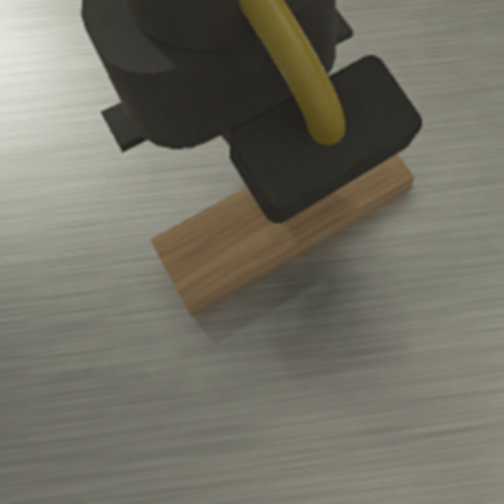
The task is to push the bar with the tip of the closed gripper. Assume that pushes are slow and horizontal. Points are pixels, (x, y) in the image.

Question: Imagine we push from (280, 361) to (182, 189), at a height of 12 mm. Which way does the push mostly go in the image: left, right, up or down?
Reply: up

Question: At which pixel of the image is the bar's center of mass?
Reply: (286, 213)

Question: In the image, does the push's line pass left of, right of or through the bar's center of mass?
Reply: Left of it

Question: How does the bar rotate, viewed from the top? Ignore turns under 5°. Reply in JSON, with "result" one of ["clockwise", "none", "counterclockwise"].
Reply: {"result": "clockwise"}
